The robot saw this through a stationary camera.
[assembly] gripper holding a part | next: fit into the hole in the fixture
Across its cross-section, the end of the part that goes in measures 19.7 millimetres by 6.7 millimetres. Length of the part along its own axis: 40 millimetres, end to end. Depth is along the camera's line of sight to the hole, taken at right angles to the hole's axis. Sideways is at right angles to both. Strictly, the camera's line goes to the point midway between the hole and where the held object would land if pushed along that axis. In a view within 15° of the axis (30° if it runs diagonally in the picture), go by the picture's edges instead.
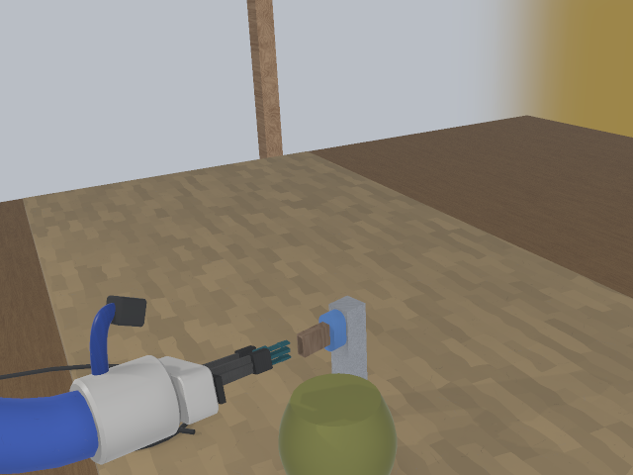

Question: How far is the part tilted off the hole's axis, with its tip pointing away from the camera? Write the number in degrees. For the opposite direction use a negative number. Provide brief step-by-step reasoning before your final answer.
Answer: If it were straight, the part would be seen about 58° from end-on
It's seen about 63° from end-on
Its tail end leans 63 - 58 = 5° away from the camera, so its tip points towards the camera
Answer: -5

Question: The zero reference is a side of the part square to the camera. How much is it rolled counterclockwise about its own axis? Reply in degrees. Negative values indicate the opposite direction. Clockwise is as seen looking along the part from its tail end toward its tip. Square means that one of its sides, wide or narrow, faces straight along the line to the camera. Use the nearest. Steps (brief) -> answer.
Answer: Across its tip, its midline runs from [288, 341] to [289, 356]
Square to the camera, that would run from [285, 340] to [292, 357]
So it's rolled about 33° clockwise
Answer: -33
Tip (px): [288, 348]
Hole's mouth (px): [300, 346]
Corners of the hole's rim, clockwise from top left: [297, 336], [302, 338], [303, 356], [298, 353]
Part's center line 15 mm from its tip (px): [276, 353]
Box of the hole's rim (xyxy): [297, 336, 303, 356]
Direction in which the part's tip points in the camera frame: [0.81, -0.24, 0.54]
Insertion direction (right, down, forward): [0.74, -0.28, 0.62]
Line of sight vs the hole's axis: 57°
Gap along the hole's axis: 11.8 mm
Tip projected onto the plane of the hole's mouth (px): [297, 344]
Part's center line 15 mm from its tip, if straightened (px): [277, 354]
